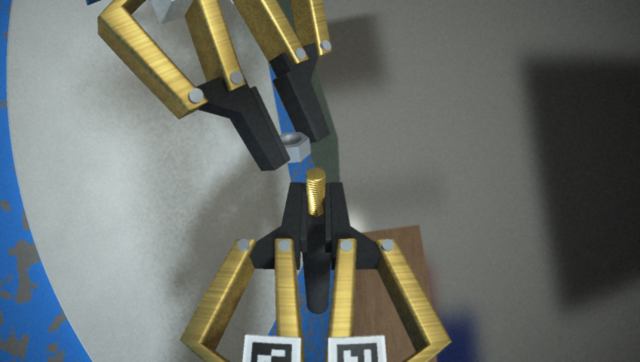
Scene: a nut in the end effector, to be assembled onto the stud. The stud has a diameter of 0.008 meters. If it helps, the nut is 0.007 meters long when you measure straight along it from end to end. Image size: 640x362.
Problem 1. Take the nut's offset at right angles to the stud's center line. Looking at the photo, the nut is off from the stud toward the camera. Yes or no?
No
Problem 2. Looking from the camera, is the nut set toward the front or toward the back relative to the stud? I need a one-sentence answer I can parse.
It is set toward the back.
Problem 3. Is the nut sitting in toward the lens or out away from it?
out
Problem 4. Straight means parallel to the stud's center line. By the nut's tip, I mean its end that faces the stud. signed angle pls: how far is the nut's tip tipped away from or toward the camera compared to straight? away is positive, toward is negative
-9°
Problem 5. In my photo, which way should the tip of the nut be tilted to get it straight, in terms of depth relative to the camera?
Away from the camera
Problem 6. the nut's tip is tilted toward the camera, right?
yes
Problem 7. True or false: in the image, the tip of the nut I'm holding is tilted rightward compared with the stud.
True
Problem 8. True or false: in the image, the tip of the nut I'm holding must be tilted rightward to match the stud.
False
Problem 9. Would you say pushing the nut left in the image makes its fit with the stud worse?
Yes
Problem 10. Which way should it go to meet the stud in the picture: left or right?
Right
